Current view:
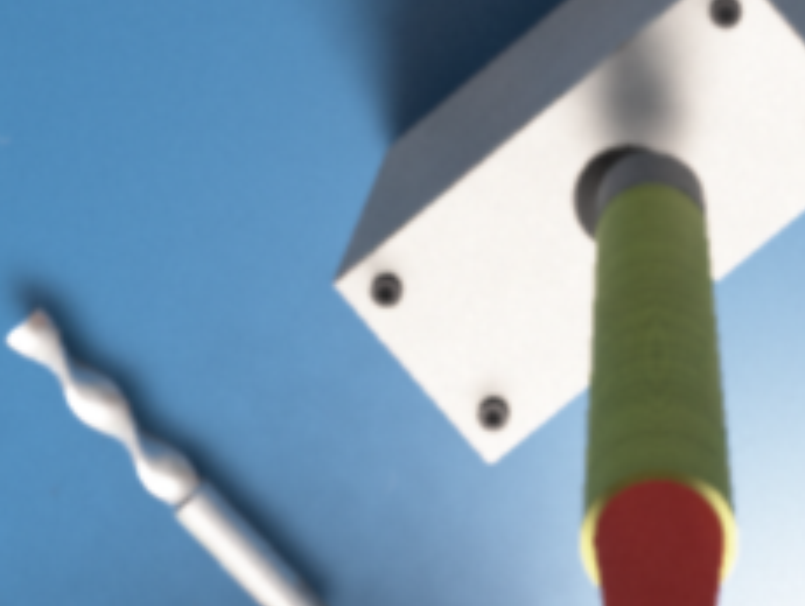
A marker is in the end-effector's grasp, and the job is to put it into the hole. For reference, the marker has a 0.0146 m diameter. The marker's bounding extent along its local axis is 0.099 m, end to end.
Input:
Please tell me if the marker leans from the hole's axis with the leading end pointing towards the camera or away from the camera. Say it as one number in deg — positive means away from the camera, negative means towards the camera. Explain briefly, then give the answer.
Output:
Leading end at [651, 199]
50 mm back along its center line: [657, 444]
If it were straight, that would be at [652, 418]
The difference has a component of 26.8 px away from the camera
At about 9.49 px/mm, that's 26.8 / 9.49 = 2.8 mm
Its rear end leans asin(2.8 / 50) = 3° that way, so its leading end points towards the camera
=> -3
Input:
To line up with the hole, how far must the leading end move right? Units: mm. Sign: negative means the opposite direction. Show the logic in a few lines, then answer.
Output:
Leading end at [651, 199], hole at [628, 199]
Gap along the axis ≈ 6.5 mm
Pushed straight in, it lands at [651, 178]
Its miss has a component of 22.9 px right
Scale that way ≈ 7.21 px/mm
Offset = 22.9 / 7.21 = 3.2 mm
=> -3.2
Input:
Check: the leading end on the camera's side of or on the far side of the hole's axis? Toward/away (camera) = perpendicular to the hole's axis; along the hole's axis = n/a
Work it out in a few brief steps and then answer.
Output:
Leading end at [651, 199], hole at [628, 199]
Gap along the axis ≈ 6.5 mm
Pushed straight in, it lands at [651, 178]
Its miss has a component of 21.0 px towards the camera
Scale that way ≈ 7.06 px/mm
Offset = 21.0 / 7.06 = 3.0 mm
=> camera's side
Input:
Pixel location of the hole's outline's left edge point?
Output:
[572, 198]
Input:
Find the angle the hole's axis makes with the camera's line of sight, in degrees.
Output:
25
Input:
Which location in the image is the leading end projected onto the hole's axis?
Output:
[627, 220]
